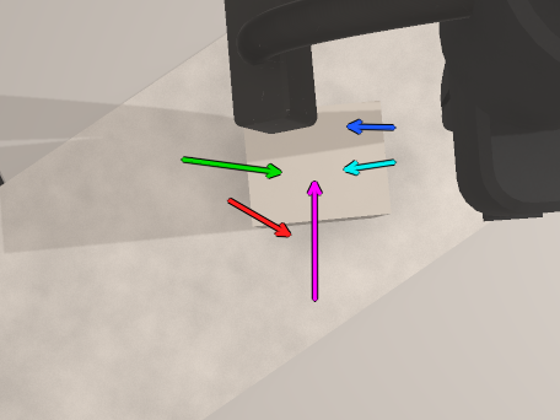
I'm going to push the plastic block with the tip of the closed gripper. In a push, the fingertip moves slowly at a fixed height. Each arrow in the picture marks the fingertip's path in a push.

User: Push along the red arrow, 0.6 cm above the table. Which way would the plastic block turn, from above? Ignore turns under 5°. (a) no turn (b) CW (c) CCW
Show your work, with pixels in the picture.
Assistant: The push goes from [229, 200] to [288, 234].
In the picture, it goes mostly right.
The center of mass is at [315, 171]. Projected to the push's height, it's at [314, 177].
The push's line passes below the center of mass.
Pushing right, below the center of mass, turns it counterclockwise.
Answer: c
